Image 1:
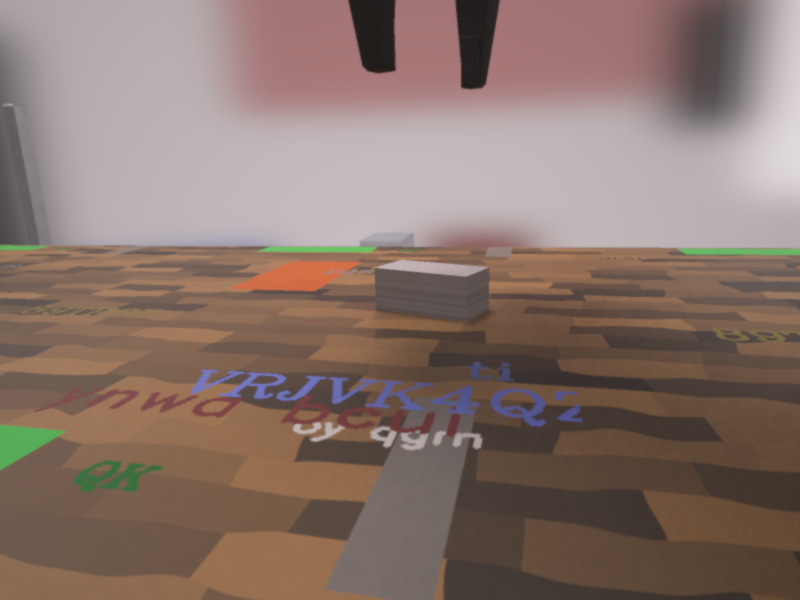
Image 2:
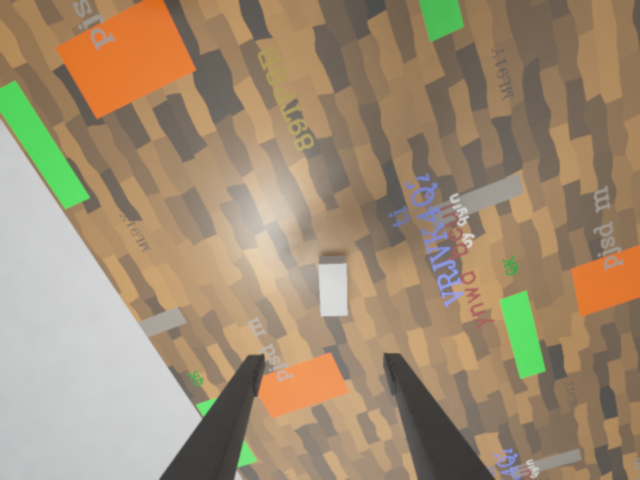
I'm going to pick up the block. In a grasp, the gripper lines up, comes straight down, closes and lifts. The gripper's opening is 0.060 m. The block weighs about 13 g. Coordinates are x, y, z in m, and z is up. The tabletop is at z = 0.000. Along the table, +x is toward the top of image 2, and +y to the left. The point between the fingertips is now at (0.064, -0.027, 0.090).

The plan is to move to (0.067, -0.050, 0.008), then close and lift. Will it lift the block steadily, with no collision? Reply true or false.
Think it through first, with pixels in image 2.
Open fingertips: (313, 285) and (391, 284)
Their height above the table: 0.008 m
Way in: clear.
The fingers overlap it by 0.010 m from their tips.
Width at the pads: 0.019 m
Once gripped, the pads press on it head-on.
Weight: about 13 g
Center of mass: (332, 285), 0.001 m horizontally from the middle of where it's gripped
The pads can hold that.
Answer: true

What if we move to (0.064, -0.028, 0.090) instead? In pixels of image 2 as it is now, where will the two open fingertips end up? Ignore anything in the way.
(267, 360) and (384, 359)

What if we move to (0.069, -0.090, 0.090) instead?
(389, 353) and (509, 351)

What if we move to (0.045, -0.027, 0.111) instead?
(259, 425) and (389, 424)

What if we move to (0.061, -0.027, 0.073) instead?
(270, 345) and (376, 344)
